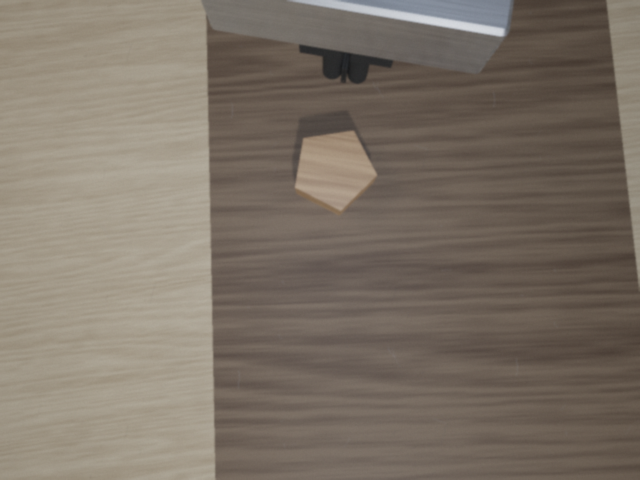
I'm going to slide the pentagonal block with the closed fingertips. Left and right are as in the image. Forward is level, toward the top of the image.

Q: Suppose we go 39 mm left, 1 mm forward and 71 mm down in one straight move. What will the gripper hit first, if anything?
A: Nothing
